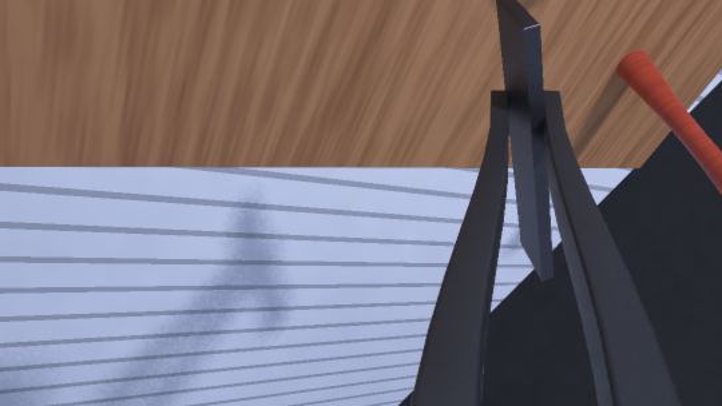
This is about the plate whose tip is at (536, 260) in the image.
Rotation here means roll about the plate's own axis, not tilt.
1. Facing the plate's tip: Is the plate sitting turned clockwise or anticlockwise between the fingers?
Clockwise
